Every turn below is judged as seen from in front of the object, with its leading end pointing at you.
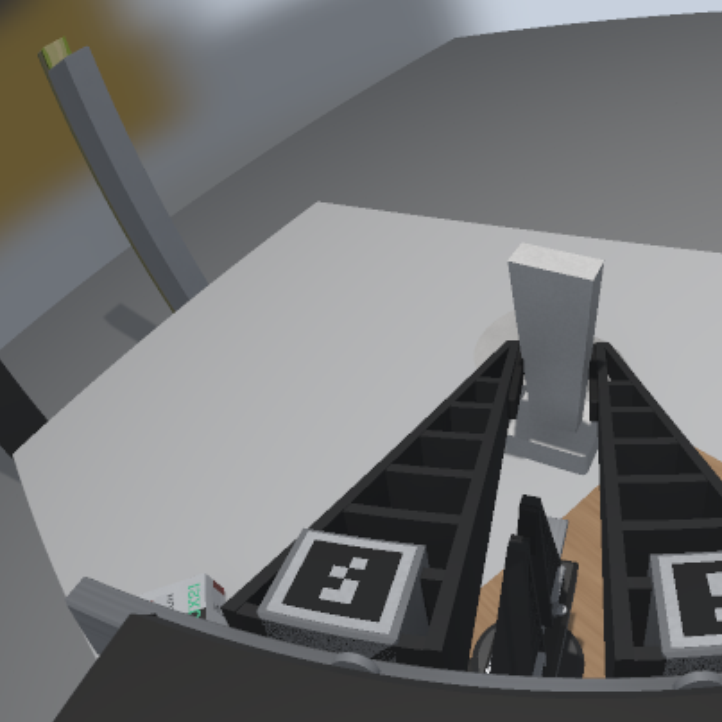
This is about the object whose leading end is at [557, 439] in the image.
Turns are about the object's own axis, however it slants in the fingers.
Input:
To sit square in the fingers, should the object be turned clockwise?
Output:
yes
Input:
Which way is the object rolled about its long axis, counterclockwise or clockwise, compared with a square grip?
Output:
counterclockwise
